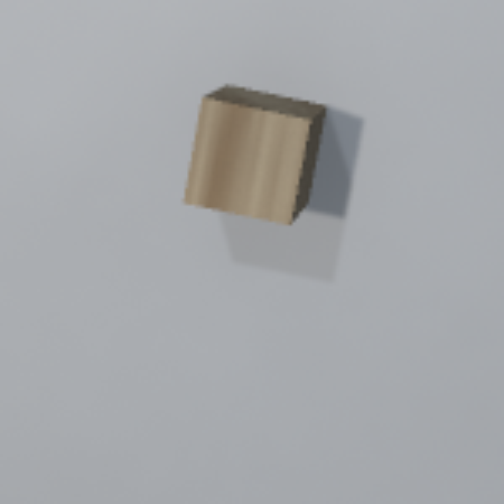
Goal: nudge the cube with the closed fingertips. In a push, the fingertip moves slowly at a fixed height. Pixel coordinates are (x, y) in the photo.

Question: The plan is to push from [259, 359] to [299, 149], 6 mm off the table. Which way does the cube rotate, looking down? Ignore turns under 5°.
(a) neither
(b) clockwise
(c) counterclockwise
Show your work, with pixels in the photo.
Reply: In the photo, it goes mostly up.
The center of mass is at [257, 152]. Projected to the push's height, it's at [263, 147].
The push's line passes right of the center of mass.
Pushing up, right of the center of mass, turns it counterclockwise.
Answer: c
